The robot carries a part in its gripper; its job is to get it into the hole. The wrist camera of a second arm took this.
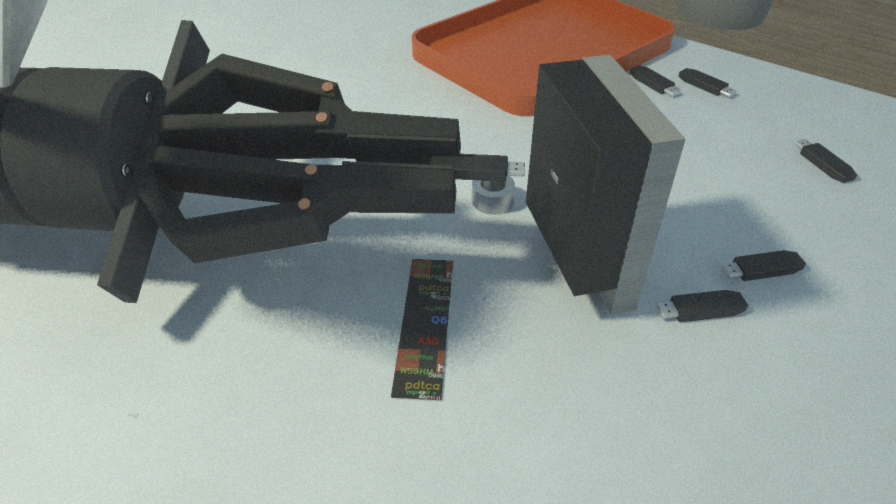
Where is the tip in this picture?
(524, 169)
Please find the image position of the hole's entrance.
(554, 176)
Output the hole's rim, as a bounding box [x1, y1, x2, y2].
[550, 168, 558, 184]
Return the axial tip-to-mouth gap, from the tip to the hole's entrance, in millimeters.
12
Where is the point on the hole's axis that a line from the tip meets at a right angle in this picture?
(525, 180)
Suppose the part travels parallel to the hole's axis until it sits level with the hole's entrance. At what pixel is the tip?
(553, 165)
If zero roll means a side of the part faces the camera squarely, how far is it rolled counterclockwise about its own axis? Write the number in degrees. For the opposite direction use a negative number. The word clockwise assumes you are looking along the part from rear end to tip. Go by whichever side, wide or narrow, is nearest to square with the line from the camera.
-35
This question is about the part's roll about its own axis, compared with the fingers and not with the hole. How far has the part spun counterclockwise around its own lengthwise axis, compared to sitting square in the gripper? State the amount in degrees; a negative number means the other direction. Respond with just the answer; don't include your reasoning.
24
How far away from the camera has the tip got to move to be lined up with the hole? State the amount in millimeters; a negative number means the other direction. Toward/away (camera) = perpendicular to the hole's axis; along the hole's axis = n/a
1
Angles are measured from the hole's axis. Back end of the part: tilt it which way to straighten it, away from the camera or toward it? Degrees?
Toward the camera, 17°
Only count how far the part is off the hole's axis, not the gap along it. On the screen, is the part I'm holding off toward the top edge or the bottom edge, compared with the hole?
top
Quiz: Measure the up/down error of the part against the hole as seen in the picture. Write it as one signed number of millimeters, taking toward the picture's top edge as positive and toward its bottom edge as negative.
+4 mm
